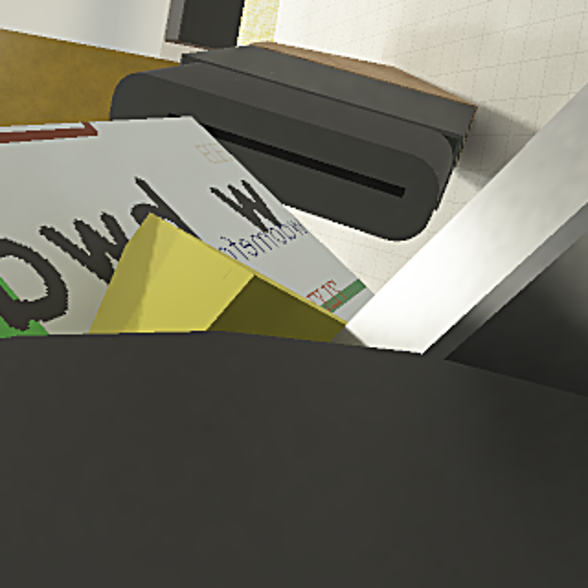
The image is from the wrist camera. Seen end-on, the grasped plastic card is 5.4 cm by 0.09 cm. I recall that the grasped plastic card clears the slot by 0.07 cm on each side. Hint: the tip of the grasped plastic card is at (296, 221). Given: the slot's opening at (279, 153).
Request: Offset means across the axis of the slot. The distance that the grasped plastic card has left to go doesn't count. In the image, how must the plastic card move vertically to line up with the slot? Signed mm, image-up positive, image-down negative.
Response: +4.6 mm
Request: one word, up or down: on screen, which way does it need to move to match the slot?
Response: up
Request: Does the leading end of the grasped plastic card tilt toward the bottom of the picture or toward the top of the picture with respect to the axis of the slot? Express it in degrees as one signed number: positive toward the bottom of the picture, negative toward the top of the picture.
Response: 5
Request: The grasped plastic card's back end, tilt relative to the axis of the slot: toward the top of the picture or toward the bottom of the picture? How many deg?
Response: Up, 5 degrees
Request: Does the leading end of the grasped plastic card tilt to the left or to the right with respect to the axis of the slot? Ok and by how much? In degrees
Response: Right, 7 degrees
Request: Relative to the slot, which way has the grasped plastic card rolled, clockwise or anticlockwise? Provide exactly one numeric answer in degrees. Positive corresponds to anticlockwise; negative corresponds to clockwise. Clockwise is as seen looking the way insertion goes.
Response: -23
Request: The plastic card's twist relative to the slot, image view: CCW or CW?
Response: CW
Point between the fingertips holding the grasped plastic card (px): (176, 272)
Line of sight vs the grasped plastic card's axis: 23 degrees
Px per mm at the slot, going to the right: 4.4
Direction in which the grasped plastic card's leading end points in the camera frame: [0.49, -0.15, 0.86]
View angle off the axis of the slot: 19 degrees
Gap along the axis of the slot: 35.7 mm
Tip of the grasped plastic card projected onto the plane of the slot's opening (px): (340, 179)
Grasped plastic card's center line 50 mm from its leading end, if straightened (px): (180, 334)
